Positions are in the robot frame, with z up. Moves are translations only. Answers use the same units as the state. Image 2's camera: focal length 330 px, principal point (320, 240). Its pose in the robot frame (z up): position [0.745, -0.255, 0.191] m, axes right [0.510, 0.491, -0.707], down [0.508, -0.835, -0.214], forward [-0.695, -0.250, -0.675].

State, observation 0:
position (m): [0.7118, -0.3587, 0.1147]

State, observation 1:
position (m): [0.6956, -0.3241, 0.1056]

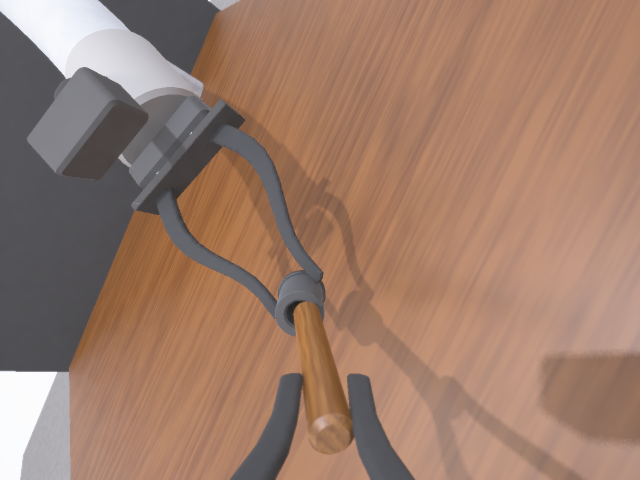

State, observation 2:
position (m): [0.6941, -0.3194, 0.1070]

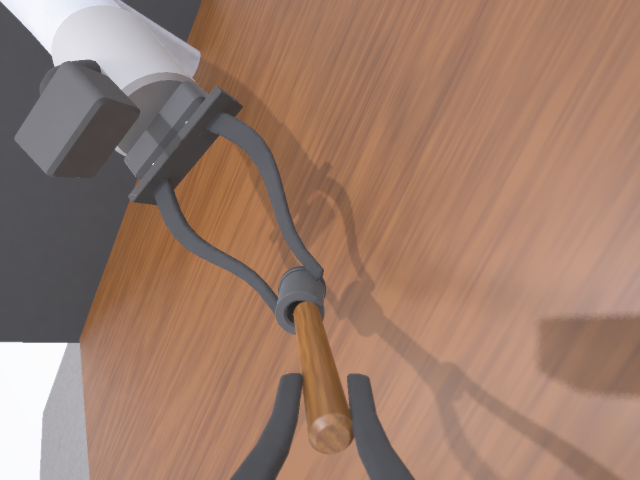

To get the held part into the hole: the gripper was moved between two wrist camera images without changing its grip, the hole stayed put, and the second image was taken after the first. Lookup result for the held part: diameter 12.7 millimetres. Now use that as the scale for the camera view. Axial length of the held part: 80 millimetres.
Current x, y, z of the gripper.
[0.6941, -0.3194, 0.1070]

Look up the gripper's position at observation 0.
[0.7118, -0.3587, 0.1147]
